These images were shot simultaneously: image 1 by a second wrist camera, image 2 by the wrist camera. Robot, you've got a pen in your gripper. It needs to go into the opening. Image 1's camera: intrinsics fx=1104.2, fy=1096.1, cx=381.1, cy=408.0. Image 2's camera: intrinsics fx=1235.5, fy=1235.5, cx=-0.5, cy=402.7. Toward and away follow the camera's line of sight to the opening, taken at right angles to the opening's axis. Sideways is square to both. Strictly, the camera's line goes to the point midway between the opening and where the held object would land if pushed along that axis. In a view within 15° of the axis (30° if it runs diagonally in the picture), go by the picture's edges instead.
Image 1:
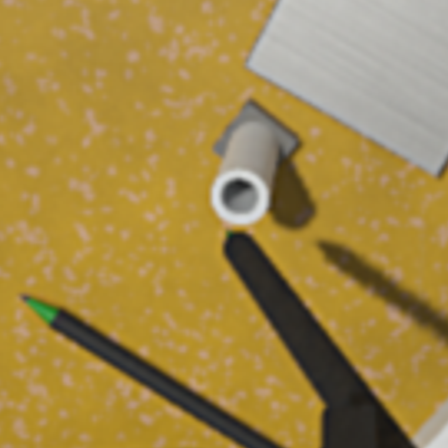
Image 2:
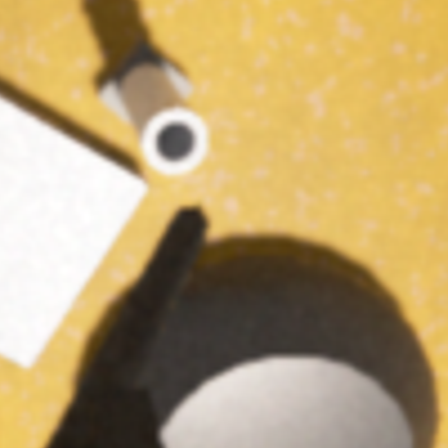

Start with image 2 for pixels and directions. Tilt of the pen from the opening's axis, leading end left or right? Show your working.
Leading end at (199, 205)
50 mm back along its center line: (150, 302)
If it were straight, that would be at (255, 305)
The difference has a component of 88.6 px left
At about 6.68 px/mm, that's 88.6 / 6.68 = 13.3 mm
Its back end leans asin(13.3 / 50) = 15° that way, so its leading end points right
Answer: right

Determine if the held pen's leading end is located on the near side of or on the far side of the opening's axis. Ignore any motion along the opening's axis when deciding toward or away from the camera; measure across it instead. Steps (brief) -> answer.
Image 2: leading end at (199, 205), opening at (175, 141)
Image 1: leading end at (227, 230), opening at (239, 197)
Let g be the gap along the axis, d the offset away from image 2's camera, and s the offset to the right in image 2
s ≈ -2.1 mm
In image 2 it looks 12.4 mm out along the axis: 0.3 g + 0.95 d + 0.01 s = 12.4
In image 1 it looks 7.3 mm out along the axis: 0.31 g - 0.6 d + 0.74 s = 7.3
Solving: g = 33.4 mm, d = 2.5 mm
Answer: far side
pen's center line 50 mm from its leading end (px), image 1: (291, 319)
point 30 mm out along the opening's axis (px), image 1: (227, 240)
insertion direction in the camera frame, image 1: [-0.03, -0.47, 0.88]
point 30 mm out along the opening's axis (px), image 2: (199, 182)
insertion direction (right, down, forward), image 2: [-0.02, -0.45, 0.89]
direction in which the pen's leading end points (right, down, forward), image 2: [0.29, -0.43, 0.86]
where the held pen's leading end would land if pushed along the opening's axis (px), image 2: (172, 157)
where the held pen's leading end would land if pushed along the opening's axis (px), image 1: (240, 183)

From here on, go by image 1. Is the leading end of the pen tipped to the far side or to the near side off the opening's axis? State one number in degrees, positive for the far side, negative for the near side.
6

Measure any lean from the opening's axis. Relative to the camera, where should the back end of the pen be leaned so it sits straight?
Away from the camera
